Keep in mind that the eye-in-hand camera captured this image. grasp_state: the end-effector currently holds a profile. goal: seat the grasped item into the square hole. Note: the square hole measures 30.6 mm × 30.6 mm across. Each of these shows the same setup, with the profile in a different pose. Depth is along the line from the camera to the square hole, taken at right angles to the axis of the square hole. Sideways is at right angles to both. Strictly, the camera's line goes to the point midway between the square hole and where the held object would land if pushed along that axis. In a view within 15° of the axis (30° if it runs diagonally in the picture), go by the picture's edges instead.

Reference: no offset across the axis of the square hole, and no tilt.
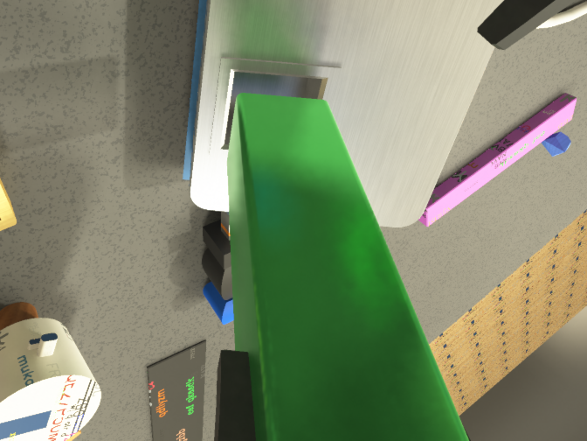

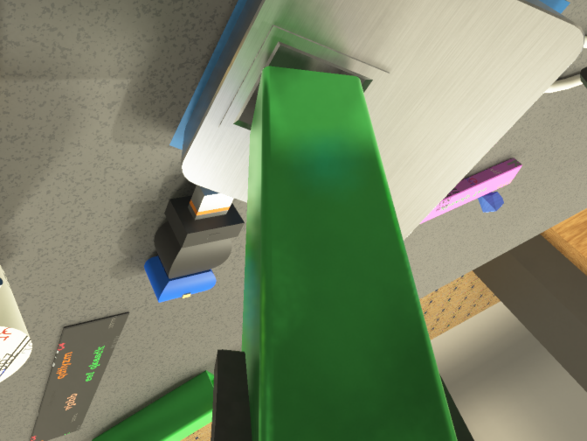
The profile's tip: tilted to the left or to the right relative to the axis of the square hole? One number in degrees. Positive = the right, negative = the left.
5

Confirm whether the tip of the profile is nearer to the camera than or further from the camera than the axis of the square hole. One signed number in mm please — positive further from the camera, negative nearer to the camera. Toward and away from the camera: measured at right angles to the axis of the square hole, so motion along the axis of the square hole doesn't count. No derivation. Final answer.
0.0
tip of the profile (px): (301, 110)

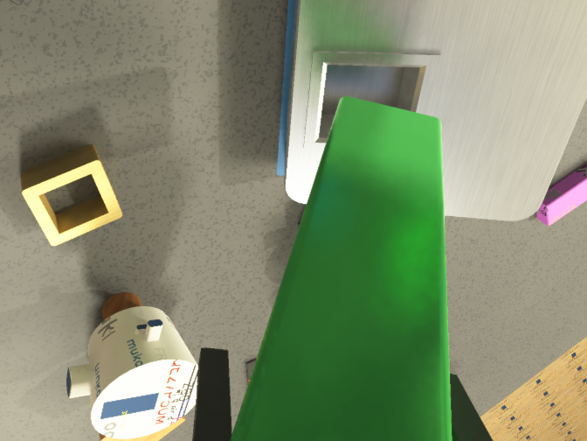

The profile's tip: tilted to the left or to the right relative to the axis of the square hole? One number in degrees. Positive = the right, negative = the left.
12

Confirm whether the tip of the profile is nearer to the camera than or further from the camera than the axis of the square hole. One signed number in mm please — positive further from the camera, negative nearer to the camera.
2.3
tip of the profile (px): (377, 145)
